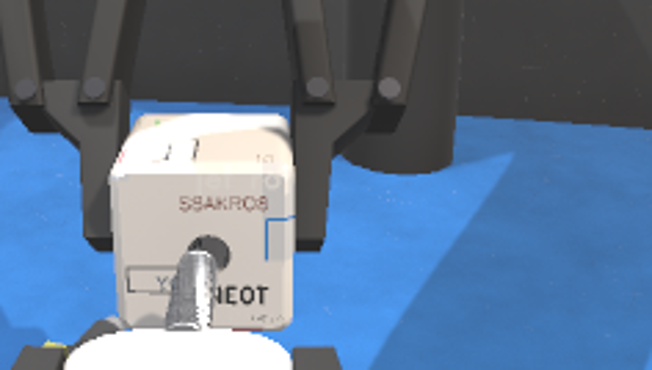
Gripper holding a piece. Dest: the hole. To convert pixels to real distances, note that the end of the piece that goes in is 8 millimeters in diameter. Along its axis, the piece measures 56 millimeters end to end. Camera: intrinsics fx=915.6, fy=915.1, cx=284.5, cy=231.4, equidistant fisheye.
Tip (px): [197, 268]
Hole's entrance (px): [208, 255]
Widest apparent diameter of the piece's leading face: 40 px
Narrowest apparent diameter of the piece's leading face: 36 px
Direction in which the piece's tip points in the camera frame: [-0.02, -0.33, 0.94]
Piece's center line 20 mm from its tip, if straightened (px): [190, 316]
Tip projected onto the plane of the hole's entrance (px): [199, 255]
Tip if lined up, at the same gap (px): [206, 269]

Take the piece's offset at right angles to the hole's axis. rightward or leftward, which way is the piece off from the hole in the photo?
leftward

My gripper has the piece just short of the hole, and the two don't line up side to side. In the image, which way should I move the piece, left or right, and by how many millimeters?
Right, 2 mm

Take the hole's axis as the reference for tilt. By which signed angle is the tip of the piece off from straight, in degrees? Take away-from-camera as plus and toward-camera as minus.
+3°
